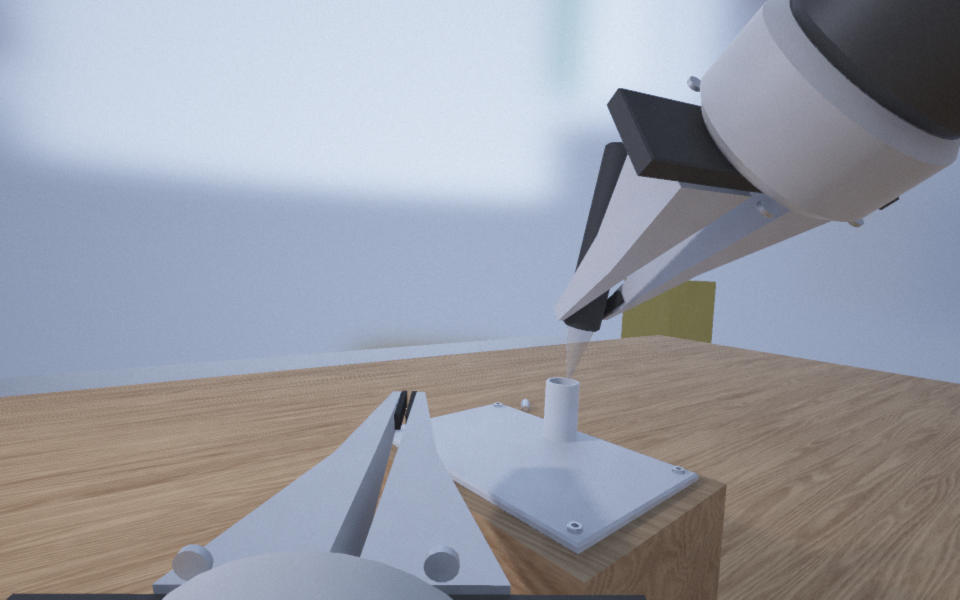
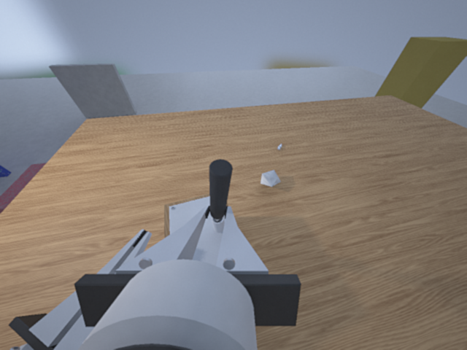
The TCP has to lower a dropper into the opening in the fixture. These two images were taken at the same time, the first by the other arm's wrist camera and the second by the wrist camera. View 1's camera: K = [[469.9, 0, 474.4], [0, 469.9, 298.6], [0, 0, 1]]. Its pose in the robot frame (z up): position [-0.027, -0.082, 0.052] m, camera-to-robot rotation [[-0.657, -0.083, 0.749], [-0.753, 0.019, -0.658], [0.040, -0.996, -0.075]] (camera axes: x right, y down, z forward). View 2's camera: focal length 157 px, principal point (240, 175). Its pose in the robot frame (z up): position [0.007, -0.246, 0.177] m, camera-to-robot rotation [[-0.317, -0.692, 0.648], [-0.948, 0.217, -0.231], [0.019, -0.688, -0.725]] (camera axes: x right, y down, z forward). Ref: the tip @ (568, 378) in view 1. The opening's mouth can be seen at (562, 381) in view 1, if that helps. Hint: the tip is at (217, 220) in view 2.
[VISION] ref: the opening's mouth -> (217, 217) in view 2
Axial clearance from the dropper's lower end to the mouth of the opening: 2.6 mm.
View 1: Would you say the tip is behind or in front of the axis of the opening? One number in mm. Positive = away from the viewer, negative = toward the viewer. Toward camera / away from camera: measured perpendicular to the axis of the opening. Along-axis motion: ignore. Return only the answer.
-4
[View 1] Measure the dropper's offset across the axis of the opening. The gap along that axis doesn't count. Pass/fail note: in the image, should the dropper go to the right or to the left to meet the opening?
To the left
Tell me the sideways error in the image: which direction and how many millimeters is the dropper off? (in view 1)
Right, 2 mm
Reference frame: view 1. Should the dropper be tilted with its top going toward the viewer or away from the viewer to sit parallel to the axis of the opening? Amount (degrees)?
2.1 degrees away
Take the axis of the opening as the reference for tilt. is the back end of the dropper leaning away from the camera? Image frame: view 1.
no
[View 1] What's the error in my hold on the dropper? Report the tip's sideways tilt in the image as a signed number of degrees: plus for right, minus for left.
-10.1°
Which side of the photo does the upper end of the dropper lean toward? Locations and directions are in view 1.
The right.
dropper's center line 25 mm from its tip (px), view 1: (581, 324)
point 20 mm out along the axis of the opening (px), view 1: (565, 337)
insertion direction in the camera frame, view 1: [-0.04, 1.00, 0.07]
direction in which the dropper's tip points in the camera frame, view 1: [-0.20, 0.97, 0.14]
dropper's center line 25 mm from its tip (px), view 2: (217, 212)
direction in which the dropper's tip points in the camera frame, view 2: [-0.14, 0.58, 0.80]
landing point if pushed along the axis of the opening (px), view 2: (217, 221)
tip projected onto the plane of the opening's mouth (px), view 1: (567, 383)
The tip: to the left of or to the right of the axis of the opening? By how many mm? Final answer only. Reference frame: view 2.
1 mm left
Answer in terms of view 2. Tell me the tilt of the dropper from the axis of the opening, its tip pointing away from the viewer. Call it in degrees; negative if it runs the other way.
9.0
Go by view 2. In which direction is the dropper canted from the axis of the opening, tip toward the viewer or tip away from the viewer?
away
